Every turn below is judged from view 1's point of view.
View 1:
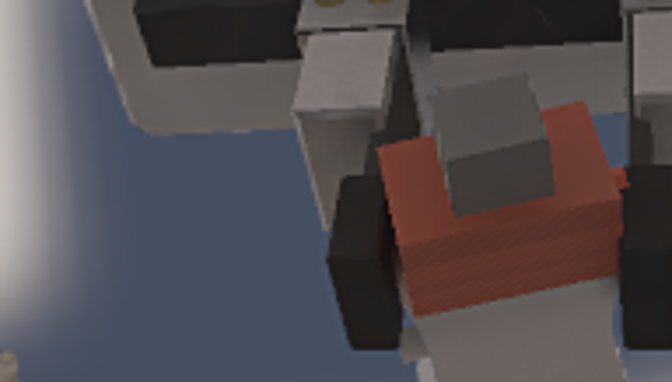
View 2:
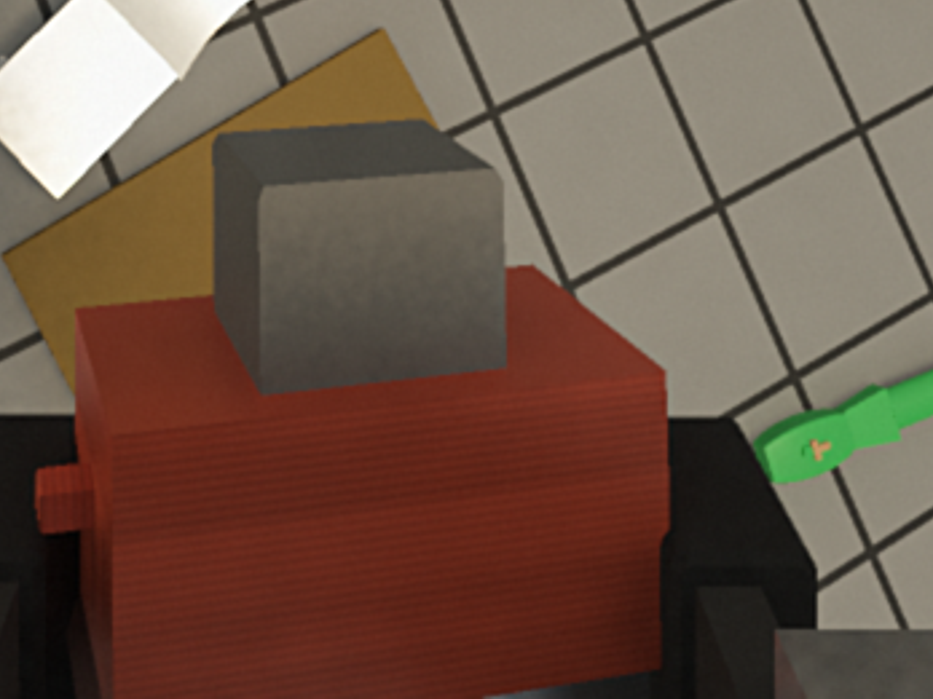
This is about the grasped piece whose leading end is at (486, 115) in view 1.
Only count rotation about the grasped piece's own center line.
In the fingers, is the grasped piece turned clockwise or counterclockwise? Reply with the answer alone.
Counterclockwise
